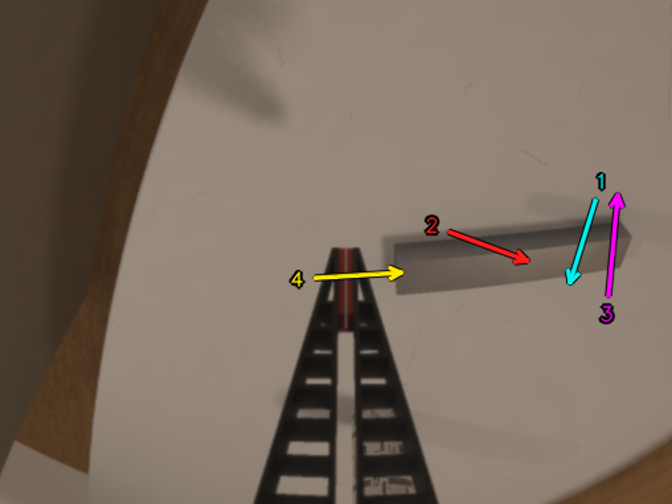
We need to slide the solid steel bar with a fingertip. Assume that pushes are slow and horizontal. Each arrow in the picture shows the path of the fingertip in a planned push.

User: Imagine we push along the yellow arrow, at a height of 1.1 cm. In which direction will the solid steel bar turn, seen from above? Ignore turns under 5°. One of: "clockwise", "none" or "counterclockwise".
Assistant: none
